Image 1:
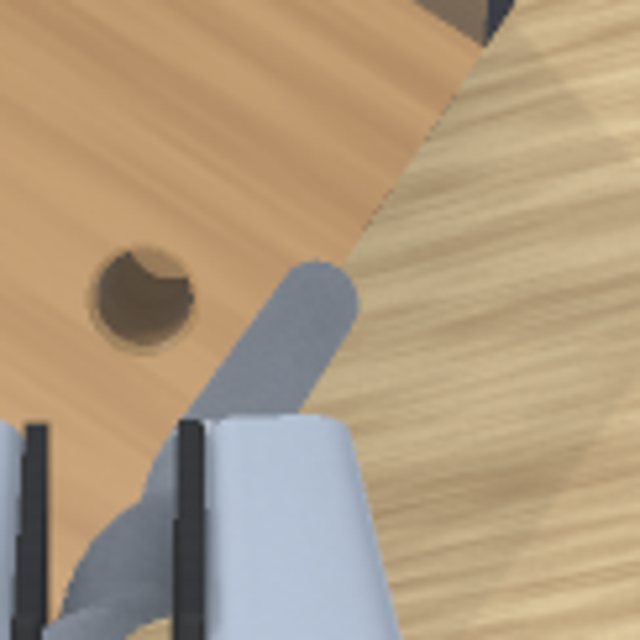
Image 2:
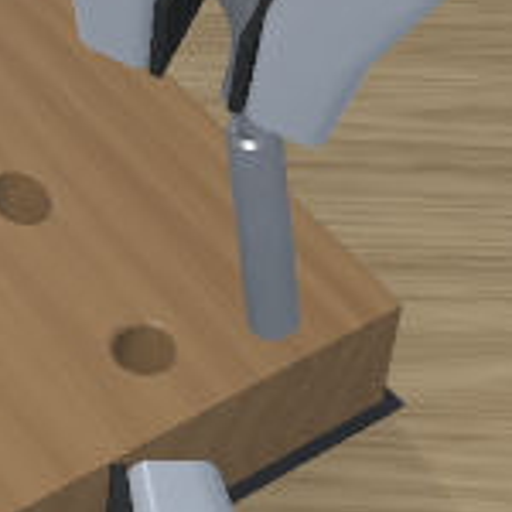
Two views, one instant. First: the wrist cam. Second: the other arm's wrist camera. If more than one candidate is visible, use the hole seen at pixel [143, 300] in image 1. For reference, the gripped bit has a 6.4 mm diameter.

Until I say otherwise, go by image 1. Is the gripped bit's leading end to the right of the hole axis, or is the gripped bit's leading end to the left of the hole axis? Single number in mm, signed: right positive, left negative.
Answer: 13.1
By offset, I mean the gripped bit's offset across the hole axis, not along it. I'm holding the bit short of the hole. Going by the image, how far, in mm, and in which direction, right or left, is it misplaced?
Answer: 13.1 mm, right
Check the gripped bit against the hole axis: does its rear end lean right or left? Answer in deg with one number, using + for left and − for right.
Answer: 8.4
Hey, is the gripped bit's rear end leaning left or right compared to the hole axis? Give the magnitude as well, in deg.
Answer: left, 8.4 degrees
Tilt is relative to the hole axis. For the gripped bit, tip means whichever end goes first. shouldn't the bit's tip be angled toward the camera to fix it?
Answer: no
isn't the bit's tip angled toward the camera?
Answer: yes
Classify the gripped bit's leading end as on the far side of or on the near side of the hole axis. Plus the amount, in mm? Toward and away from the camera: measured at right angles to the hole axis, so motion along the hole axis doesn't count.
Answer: near side, 7.7 mm
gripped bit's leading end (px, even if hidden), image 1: (320, 298)
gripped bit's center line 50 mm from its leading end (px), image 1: (117, 599)
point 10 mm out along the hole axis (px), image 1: (125, 342)
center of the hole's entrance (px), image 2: (144, 346)
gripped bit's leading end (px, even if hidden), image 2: (273, 323)
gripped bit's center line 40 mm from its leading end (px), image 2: (247, 68)
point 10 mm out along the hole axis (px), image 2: (149, 291)
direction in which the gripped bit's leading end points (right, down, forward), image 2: [0.13, 0.82, 0.55]
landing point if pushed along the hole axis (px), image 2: (266, 369)
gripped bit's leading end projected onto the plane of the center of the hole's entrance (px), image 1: (328, 264)
